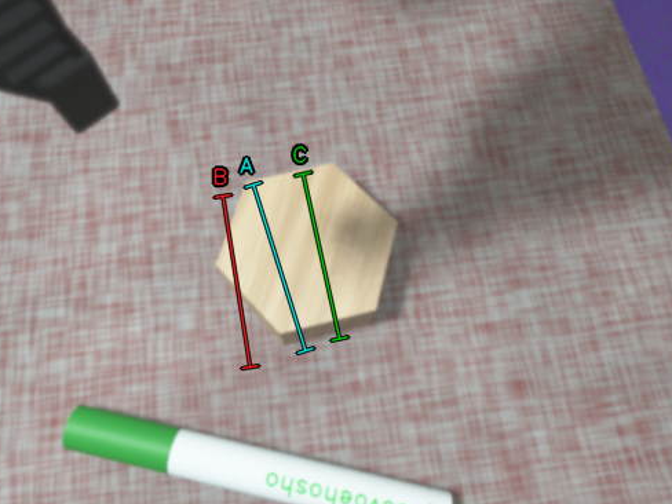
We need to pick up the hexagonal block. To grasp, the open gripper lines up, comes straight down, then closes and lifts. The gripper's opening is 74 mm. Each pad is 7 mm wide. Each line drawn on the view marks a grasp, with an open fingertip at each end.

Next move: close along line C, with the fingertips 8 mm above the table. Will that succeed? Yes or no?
Yes
